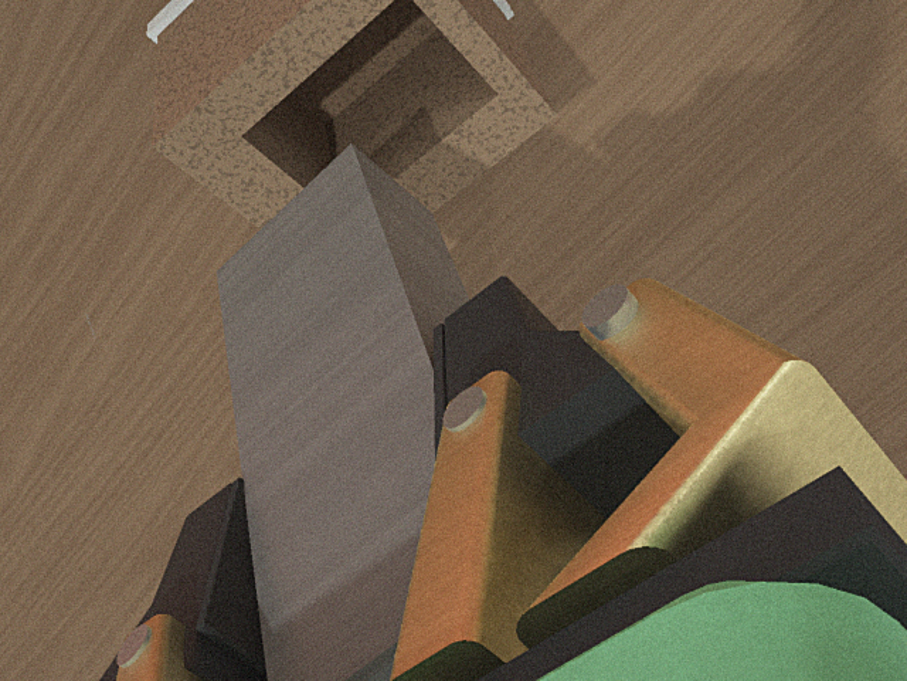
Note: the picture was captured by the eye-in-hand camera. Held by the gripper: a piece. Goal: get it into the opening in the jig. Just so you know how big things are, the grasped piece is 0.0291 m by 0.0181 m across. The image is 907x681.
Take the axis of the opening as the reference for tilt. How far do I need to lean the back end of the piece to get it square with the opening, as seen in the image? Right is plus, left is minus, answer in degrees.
-3.7°

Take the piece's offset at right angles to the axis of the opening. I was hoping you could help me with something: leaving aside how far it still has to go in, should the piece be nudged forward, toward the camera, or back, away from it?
forward

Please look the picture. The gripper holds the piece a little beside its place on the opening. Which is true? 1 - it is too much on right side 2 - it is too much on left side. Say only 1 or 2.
2

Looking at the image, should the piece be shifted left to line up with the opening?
No

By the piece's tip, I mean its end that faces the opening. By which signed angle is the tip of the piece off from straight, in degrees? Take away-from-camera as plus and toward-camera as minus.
+2.5°
